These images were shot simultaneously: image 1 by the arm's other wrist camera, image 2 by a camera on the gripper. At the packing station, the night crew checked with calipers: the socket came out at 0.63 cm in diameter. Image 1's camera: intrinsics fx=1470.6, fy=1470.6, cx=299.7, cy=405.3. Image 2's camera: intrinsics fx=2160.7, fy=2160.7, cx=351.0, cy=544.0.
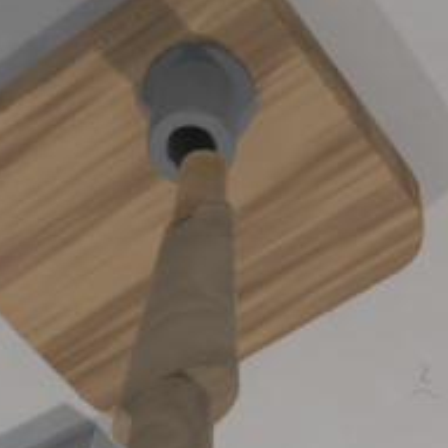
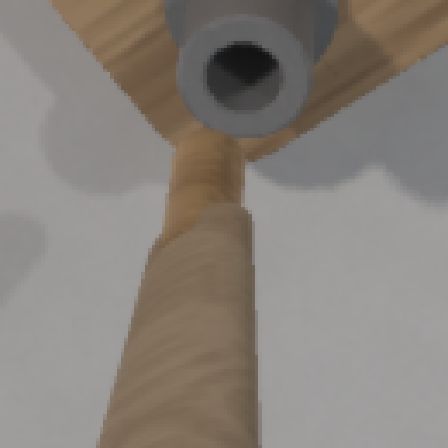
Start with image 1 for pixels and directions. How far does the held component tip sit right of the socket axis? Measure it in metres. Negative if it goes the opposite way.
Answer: 0.0020
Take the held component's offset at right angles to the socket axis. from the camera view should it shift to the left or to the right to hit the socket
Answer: to the left
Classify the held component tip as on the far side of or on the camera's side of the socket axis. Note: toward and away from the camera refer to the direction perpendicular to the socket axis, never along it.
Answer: camera's side
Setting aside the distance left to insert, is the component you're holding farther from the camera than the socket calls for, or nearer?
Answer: Nearer
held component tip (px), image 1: (204, 170)
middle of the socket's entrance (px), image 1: (191, 149)
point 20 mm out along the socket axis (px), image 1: (179, 231)
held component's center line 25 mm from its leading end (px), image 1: (190, 284)
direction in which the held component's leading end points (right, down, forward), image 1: [0.01, -0.61, 0.79]
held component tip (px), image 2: (209, 160)
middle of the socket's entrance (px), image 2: (244, 79)
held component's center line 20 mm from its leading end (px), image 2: (193, 292)
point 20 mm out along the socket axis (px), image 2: (231, 200)
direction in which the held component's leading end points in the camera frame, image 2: [0.01, -0.62, 0.78]
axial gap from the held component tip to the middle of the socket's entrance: 0.0097 m
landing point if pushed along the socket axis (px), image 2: (216, 104)
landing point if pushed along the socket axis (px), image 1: (209, 133)
